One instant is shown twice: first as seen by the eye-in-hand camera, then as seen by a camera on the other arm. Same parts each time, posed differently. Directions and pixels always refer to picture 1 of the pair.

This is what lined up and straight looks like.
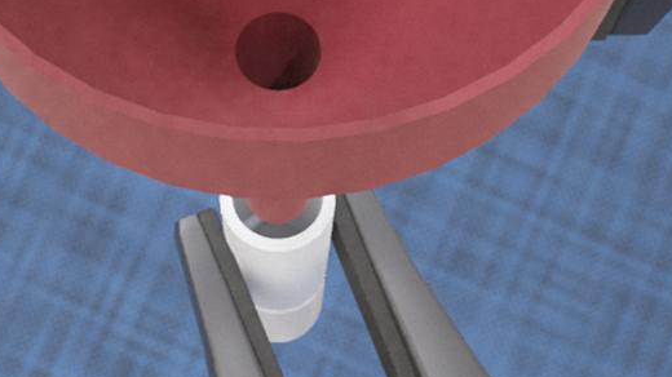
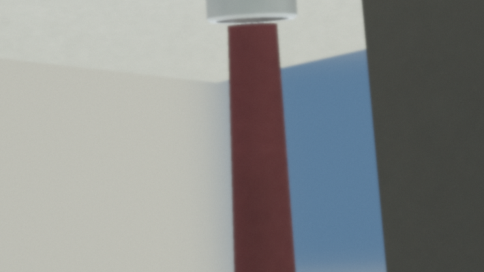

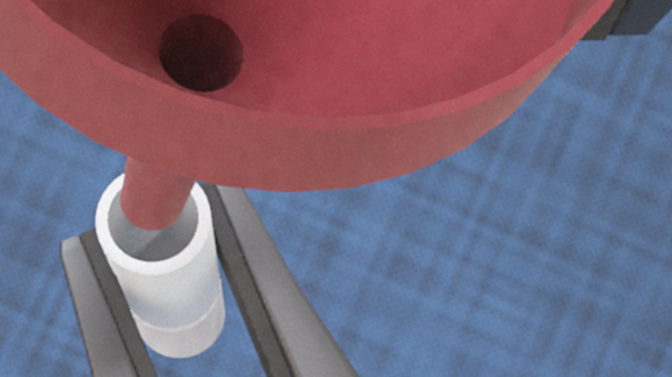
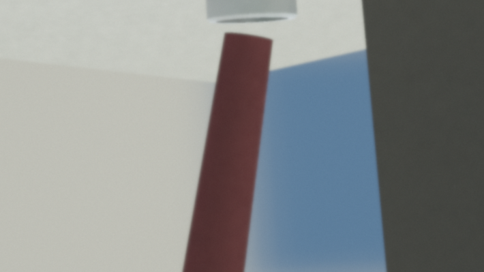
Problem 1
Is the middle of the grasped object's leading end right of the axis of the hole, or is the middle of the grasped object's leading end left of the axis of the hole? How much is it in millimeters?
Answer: 0 mm

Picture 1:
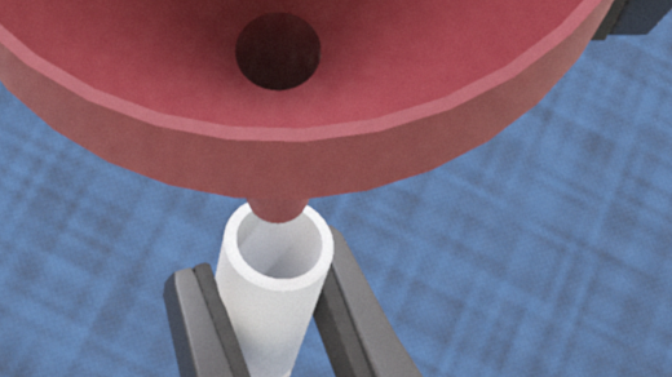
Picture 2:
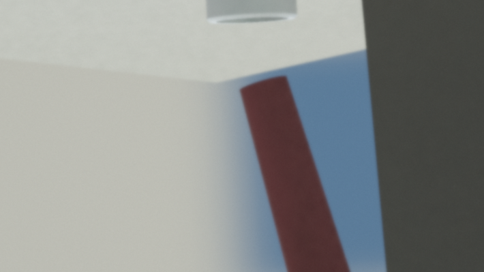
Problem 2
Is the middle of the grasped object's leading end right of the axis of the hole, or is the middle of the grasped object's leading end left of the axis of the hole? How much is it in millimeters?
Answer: left, 2 mm

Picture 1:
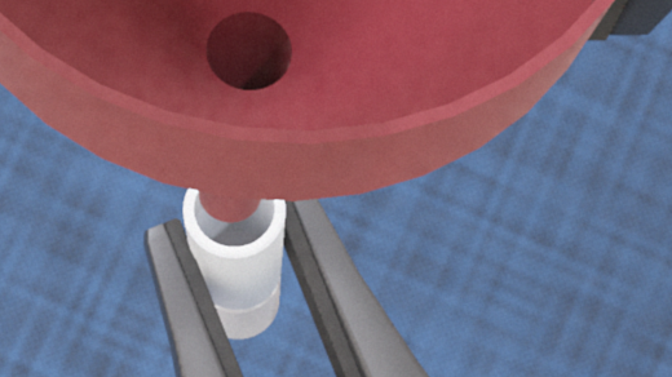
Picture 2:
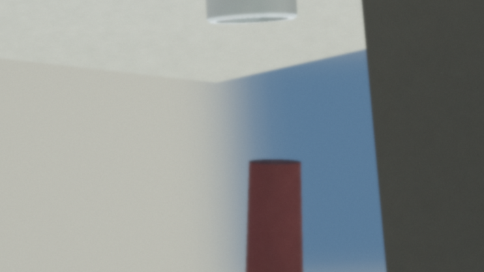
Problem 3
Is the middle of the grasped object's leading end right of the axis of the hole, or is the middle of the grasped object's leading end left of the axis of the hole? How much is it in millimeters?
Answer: 0 mm

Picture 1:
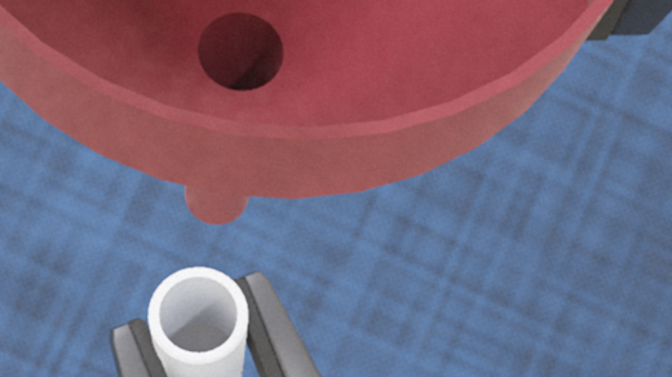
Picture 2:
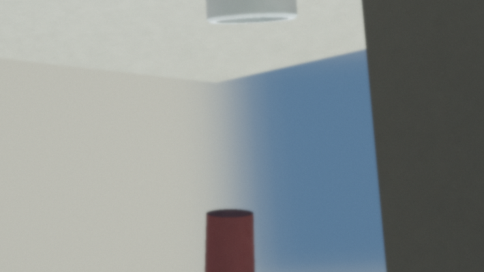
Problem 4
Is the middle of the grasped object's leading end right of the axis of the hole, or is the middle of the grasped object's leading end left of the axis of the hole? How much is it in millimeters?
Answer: right, 3 mm

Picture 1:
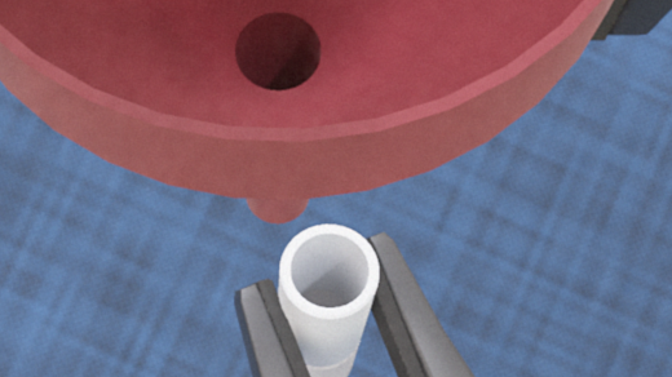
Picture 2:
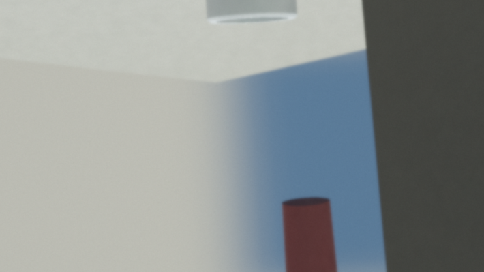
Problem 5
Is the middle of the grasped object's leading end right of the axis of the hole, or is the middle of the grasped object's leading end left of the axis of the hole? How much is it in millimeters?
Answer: left, 8 mm
